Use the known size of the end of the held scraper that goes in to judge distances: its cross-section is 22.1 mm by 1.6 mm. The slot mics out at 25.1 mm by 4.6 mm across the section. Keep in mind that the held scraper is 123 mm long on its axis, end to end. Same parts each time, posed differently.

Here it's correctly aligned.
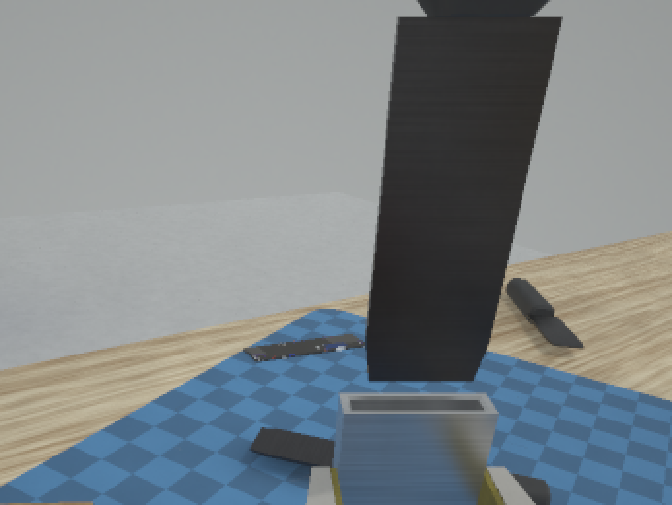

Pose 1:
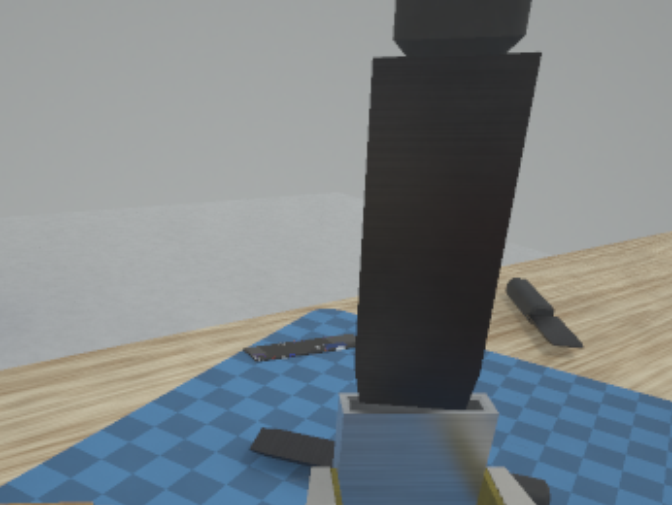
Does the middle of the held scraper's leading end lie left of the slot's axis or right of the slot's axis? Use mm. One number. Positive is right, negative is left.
-1
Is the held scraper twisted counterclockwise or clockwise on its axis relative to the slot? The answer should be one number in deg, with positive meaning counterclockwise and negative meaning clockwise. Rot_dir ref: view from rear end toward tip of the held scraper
-12
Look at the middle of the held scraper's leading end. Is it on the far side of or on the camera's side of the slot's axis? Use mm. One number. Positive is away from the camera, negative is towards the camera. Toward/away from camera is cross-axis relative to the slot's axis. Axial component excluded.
-2
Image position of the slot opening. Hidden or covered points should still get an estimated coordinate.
[416, 403]
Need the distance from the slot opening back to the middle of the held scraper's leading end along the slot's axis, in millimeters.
0 mm

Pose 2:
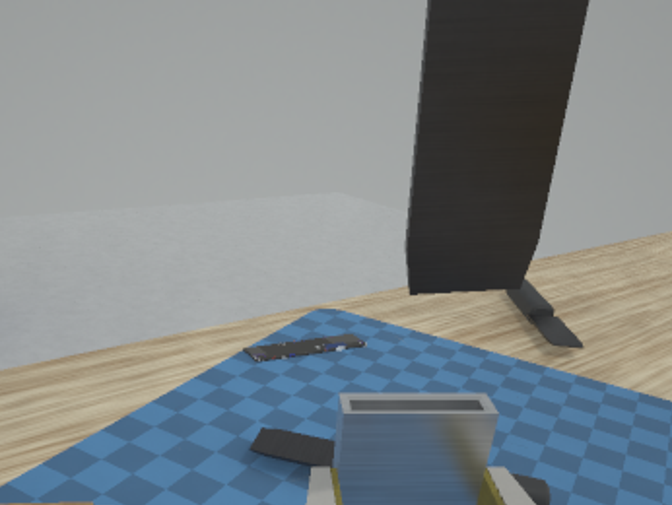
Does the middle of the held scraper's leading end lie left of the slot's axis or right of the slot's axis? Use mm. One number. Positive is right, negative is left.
5
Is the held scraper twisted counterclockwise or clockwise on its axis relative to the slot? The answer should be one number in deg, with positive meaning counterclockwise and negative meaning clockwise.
3
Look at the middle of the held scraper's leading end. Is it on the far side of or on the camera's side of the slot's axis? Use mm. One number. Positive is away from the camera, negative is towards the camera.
4
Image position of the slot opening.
[416, 403]
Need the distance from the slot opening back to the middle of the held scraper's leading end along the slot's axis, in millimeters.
21 mm

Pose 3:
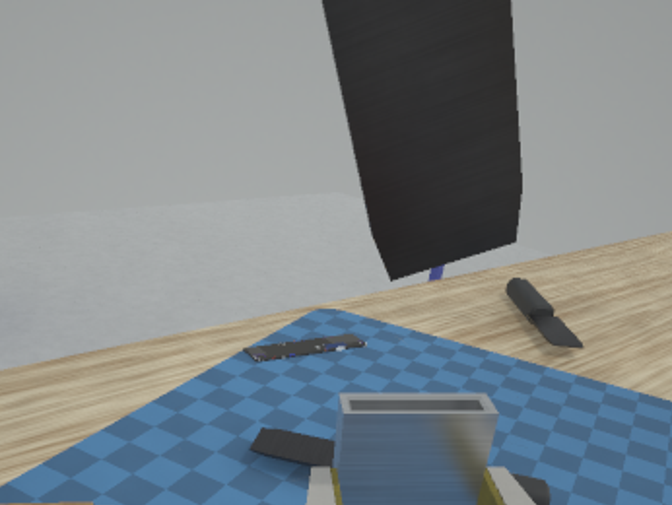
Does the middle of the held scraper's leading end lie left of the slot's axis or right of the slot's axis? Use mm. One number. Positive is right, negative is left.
2
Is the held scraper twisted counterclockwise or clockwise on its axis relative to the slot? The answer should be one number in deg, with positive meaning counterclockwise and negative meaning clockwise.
0
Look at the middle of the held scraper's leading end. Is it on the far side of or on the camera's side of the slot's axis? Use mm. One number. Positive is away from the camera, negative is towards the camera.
-6
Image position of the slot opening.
[416, 403]
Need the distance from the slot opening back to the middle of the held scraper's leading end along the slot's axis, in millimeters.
29 mm

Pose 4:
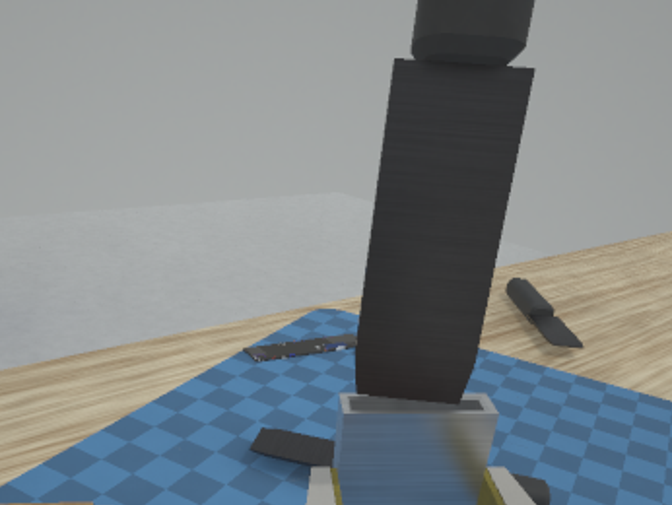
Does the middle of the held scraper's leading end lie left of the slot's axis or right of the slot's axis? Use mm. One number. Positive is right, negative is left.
-2
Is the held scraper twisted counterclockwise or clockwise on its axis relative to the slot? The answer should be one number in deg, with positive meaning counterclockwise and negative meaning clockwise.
-6
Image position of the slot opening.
[416, 403]
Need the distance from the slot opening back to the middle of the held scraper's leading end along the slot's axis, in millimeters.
1 mm

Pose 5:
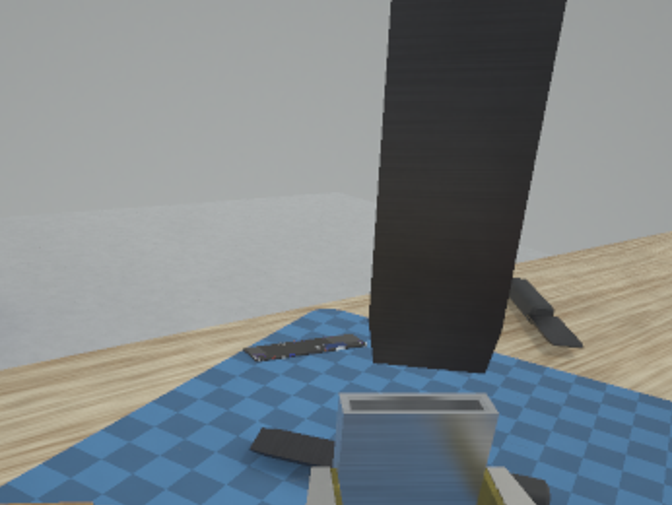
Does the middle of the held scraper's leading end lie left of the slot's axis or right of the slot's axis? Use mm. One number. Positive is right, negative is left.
1
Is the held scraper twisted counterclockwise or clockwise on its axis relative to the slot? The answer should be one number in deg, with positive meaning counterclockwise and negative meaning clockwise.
-17
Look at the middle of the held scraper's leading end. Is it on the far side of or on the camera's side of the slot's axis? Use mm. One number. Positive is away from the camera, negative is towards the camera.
-3
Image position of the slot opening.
[416, 403]
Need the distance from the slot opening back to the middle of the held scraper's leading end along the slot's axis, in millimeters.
9 mm
